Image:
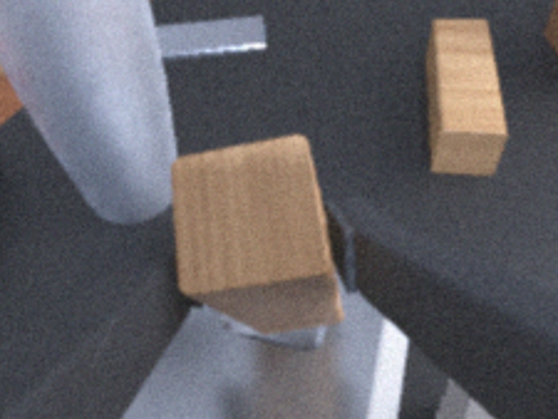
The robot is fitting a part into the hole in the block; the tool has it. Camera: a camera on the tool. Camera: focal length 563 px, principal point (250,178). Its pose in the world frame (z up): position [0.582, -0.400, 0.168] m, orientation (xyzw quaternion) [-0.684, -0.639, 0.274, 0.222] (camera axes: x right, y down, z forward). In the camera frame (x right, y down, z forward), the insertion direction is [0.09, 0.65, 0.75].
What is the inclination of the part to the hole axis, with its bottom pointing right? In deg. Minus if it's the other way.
6
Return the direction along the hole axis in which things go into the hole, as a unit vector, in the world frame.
[0.00, 0.00, -1.00]
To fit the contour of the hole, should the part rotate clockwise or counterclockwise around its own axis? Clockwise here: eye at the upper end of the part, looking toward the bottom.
Clockwise
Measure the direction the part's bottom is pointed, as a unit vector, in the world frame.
[-0.35, 0.11, -0.93]
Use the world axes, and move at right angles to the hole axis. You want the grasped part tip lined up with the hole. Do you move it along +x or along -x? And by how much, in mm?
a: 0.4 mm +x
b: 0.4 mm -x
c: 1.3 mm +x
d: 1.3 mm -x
d
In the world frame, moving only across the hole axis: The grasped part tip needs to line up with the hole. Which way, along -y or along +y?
-y
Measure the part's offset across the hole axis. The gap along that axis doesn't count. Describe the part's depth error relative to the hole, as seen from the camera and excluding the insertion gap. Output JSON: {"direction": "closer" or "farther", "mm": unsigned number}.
{"direction": "closer", "mm": 1.3}
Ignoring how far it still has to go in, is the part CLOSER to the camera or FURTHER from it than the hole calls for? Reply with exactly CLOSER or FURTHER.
CLOSER
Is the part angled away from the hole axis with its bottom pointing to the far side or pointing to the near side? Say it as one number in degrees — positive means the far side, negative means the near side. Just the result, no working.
20
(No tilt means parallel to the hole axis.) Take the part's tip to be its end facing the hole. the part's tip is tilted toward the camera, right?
no
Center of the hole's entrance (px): (281,296)
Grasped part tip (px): (294,286)
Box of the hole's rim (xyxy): [226, 252, 332, 346]
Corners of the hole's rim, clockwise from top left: (252,252), (332,269), (313,346), (226,325)
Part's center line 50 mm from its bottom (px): (264,241)
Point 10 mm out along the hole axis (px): (279,278)
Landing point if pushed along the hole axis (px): (295,300)
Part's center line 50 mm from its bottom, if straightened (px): (286,158)
